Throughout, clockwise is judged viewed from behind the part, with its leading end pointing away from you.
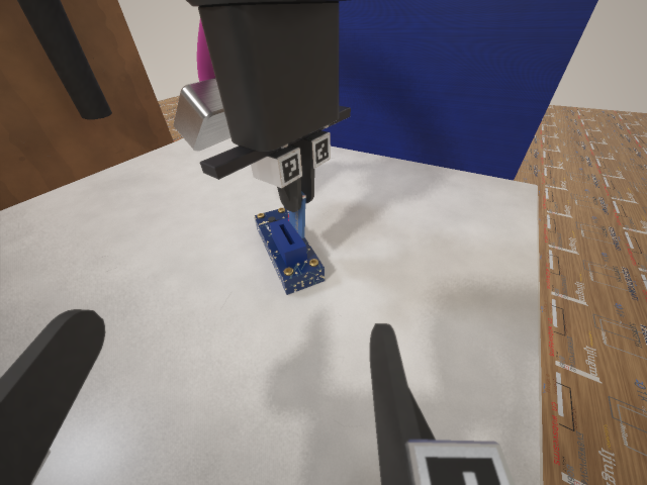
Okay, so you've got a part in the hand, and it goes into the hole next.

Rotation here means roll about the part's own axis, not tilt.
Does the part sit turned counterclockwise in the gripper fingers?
no
